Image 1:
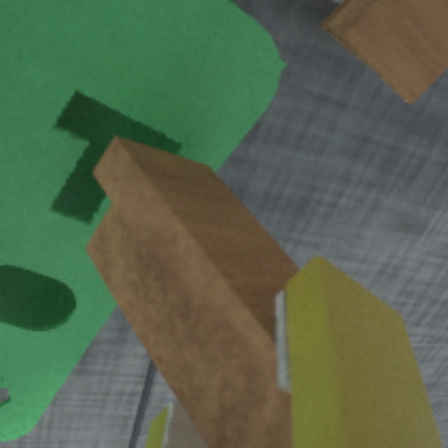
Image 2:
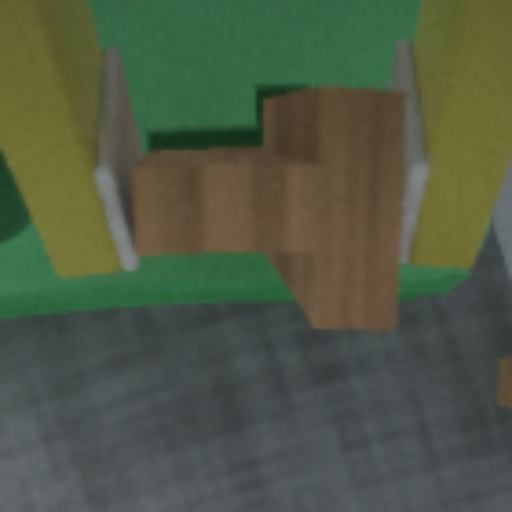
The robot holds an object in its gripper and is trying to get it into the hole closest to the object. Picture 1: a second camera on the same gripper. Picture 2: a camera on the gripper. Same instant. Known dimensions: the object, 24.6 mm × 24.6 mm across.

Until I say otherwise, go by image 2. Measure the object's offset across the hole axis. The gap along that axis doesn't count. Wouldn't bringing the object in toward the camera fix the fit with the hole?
No
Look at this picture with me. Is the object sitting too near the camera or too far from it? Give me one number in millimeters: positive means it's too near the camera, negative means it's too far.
+6.6 mm
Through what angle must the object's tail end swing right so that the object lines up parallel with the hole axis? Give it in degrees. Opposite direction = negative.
-3
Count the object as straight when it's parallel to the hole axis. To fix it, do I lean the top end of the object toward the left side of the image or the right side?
Left side
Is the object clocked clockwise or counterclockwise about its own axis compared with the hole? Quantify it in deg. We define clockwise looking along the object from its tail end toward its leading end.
0 degrees
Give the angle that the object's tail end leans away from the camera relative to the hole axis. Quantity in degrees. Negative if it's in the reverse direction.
-21
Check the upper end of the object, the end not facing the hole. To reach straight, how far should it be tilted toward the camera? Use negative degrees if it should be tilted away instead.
-21°
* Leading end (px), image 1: (132, 203)
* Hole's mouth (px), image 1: (99, 170)
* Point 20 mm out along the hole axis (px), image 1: (107, 229)
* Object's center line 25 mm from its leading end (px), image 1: (197, 295)
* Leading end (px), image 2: (232, 175)
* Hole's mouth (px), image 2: (230, 153)
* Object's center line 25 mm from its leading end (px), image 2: (244, 186)
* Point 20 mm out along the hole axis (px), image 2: (231, 109)
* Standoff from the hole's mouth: 7.7 mm
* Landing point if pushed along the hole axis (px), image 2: (232, 189)
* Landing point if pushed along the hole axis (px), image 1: (127, 182)
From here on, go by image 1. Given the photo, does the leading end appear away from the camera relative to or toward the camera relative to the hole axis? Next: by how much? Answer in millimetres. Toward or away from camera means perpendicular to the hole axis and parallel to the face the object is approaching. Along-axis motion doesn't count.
4.0 mm away
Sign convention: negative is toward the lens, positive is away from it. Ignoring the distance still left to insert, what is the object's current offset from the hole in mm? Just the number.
4.0
